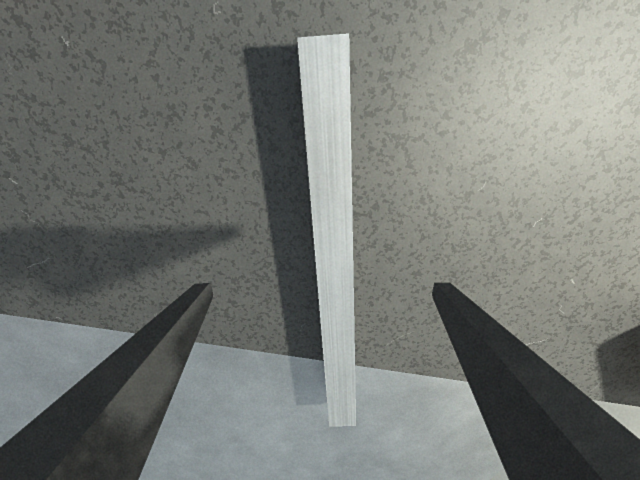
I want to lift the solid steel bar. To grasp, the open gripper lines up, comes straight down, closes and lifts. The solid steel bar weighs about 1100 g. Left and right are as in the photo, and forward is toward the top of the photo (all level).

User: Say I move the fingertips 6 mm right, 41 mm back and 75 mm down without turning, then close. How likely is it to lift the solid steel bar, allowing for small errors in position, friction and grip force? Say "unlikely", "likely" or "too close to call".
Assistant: likely

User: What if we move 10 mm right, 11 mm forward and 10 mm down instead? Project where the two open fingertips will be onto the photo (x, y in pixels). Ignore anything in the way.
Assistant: (244, 246) and (456, 245)

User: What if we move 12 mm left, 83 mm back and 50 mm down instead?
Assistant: (241, 355) and (361, 354)

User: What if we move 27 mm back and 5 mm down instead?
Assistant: (227, 339) and (416, 339)

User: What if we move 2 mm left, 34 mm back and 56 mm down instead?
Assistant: (251, 280) and (383, 280)

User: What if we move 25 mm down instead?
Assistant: (232, 253) and (412, 252)

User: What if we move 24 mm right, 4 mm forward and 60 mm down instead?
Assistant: (298, 211) and (442, 211)

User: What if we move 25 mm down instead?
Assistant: (232, 251) and (411, 250)
